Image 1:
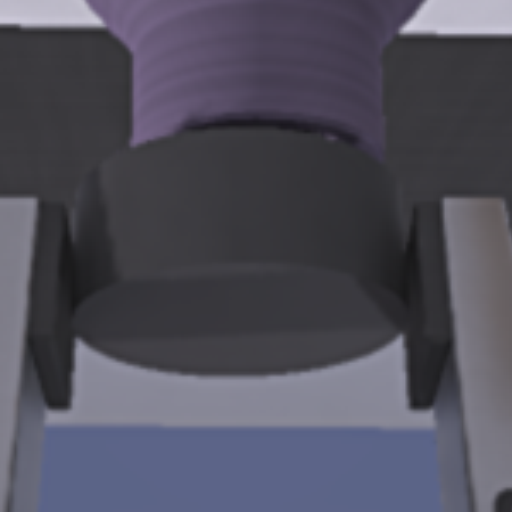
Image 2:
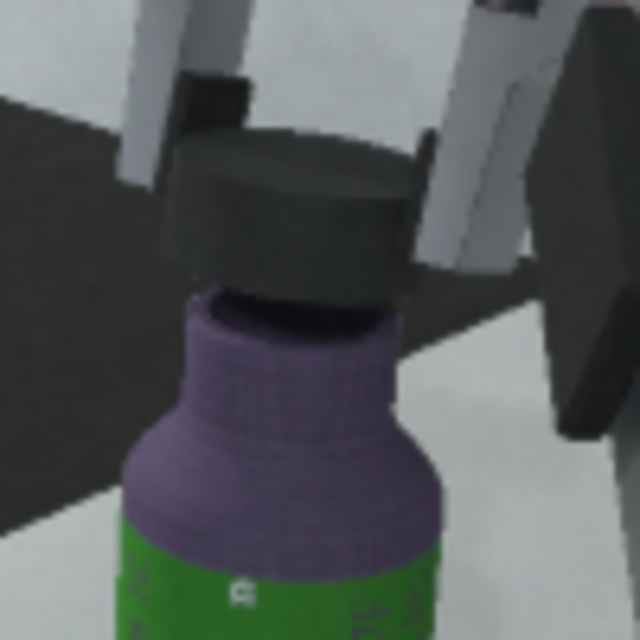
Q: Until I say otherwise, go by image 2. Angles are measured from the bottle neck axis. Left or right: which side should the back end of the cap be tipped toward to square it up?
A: Left

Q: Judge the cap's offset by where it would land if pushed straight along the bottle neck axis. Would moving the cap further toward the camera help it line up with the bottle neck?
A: Yes

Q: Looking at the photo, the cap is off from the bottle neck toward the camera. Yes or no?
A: No

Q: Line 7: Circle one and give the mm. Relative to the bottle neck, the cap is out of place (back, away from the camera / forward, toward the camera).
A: Back, away from the camera, 3.2 mm

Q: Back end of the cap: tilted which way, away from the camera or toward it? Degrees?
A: Away from the camera, 4°
